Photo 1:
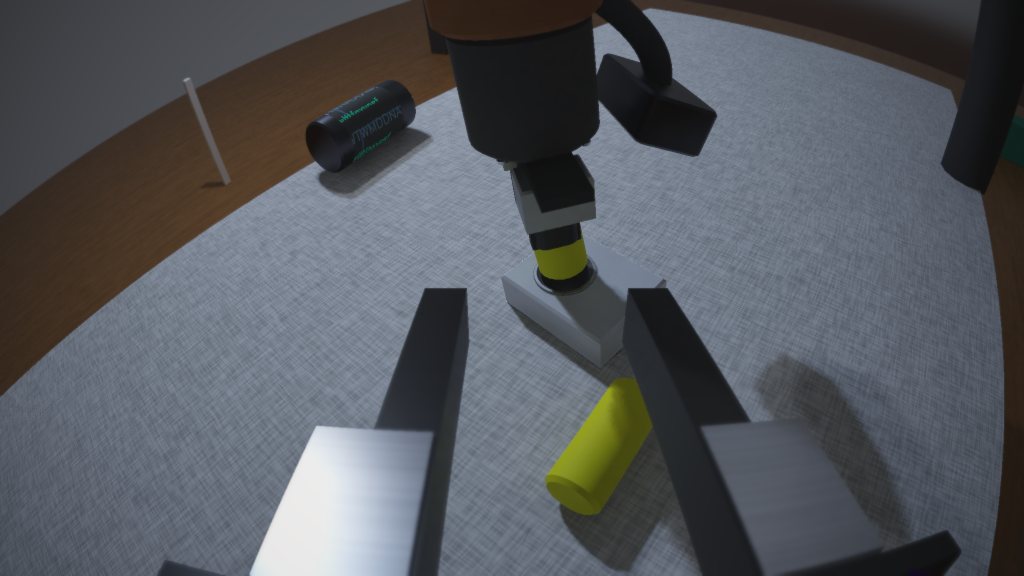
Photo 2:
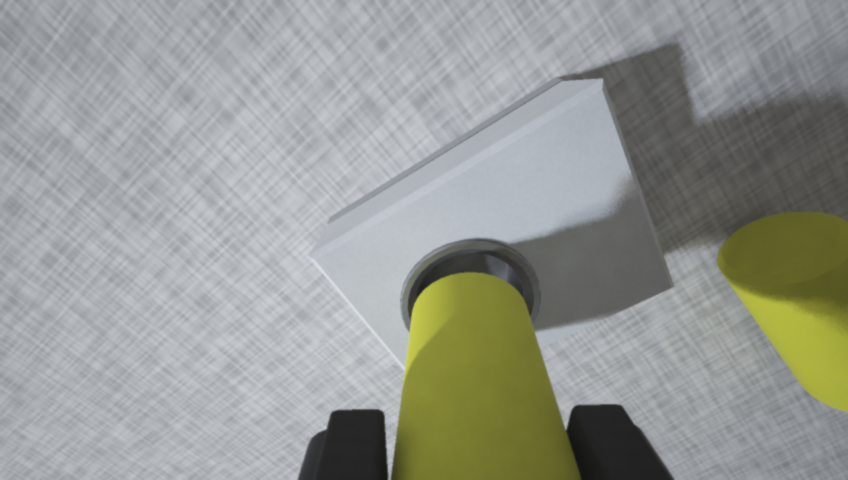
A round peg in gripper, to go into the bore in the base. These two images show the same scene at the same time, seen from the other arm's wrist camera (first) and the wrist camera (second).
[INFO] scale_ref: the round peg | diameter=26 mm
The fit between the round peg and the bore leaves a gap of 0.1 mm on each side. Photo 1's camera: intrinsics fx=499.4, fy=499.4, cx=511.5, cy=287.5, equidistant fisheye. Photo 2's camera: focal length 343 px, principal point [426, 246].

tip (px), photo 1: [563, 265]
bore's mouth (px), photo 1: [564, 270]
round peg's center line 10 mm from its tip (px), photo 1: [560, 250]
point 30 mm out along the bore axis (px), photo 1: [560, 227]
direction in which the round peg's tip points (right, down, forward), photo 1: [0.25, 0.71, 0.66]
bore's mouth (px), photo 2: [470, 306]
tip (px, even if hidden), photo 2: [468, 314]
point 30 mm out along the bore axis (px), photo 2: [498, 413]
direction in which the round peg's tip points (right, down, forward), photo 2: [0.05, -0.49, 0.87]
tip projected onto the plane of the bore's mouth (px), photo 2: [466, 306]
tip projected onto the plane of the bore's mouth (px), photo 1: [564, 269]
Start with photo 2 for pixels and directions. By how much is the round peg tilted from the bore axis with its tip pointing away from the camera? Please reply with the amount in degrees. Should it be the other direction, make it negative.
-4
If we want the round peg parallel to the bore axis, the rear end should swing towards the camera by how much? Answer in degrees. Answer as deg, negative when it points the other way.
4
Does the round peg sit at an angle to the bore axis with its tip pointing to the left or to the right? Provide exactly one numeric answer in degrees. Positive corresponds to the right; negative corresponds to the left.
6
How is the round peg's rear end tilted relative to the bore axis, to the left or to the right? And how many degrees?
left, 6 degrees
